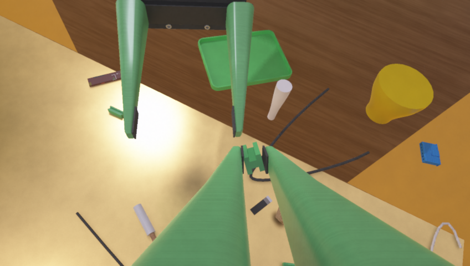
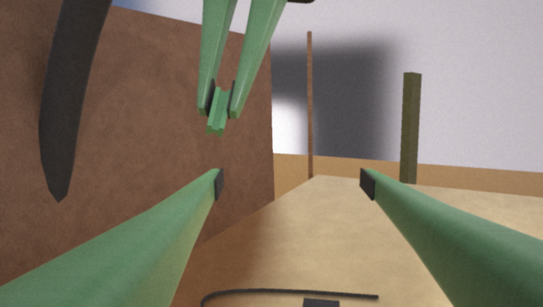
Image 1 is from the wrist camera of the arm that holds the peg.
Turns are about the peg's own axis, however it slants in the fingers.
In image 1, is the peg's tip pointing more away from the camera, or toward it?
Away
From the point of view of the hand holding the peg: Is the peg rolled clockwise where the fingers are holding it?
No
